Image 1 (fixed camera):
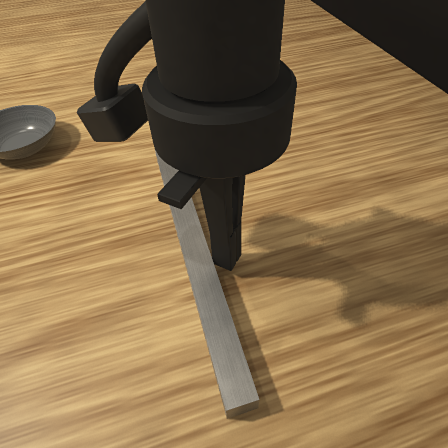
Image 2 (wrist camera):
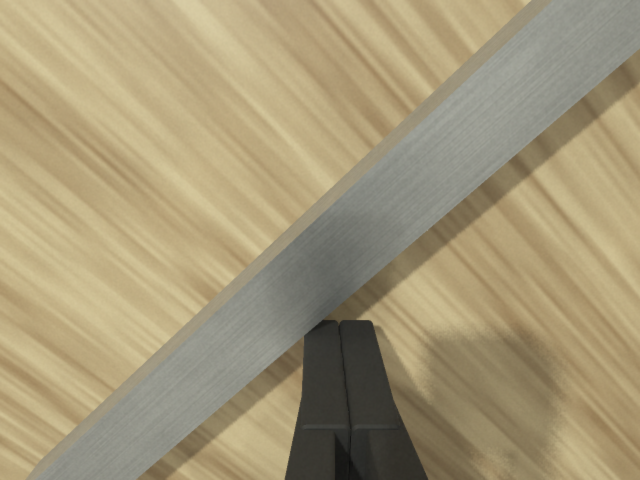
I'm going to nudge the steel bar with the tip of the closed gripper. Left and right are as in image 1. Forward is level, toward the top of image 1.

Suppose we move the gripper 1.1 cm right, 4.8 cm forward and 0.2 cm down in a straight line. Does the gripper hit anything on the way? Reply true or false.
false
